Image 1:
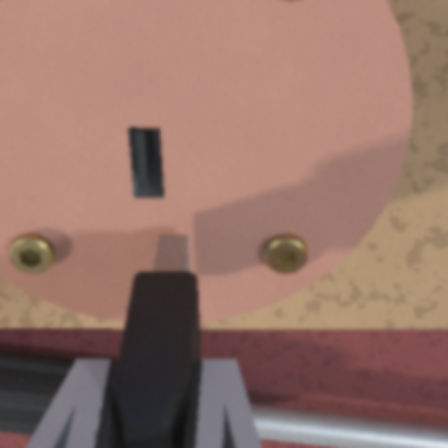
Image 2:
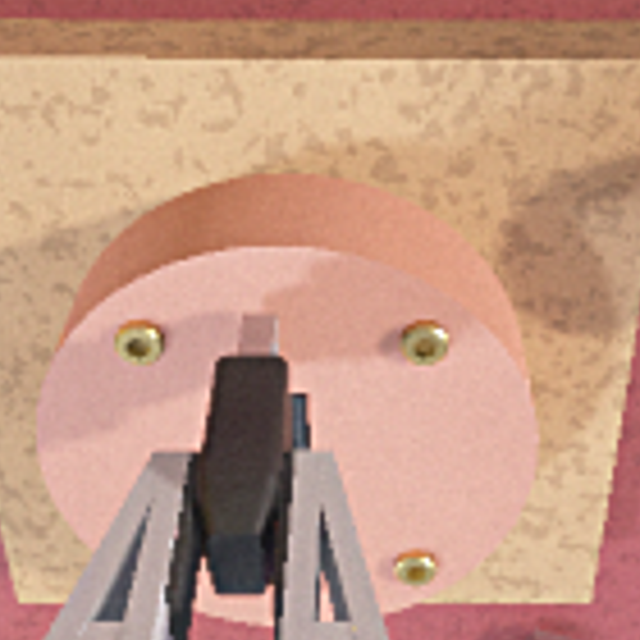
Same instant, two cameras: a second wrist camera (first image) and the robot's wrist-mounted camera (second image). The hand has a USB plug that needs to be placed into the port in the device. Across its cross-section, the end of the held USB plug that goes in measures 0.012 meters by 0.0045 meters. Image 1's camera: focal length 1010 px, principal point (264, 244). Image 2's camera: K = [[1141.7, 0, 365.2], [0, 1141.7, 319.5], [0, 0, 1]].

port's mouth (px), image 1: (146, 163)
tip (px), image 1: (175, 265)
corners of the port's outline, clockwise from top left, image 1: (127, 126), (160, 126), (165, 198), (133, 198)
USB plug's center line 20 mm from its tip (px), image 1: (163, 349)
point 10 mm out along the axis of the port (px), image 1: (139, 199)
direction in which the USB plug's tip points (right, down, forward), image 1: [0.01, -0.57, 0.82]
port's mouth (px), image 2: (293, 426)
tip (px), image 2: (261, 347)
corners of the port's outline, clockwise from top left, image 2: (275, 393), (308, 393), (310, 457), (278, 457)
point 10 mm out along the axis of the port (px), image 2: (289, 471)
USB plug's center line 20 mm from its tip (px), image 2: (250, 443)
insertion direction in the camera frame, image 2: [0.00, -0.57, 0.82]
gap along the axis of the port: 3.0 mm
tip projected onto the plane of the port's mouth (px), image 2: (263, 335)
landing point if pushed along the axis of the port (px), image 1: (176, 254)
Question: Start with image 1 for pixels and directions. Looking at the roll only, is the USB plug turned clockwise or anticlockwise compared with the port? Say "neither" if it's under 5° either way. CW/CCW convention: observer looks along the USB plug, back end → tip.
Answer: neither
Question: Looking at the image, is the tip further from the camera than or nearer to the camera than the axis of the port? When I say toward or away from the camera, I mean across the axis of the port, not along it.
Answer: further
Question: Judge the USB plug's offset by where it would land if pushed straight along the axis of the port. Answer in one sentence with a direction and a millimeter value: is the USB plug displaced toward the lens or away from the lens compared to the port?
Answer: It is displaced 15.6 mm away from the lens.
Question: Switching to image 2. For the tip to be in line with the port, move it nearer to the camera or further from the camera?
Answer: further
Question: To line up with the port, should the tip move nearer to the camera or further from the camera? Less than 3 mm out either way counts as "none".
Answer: further
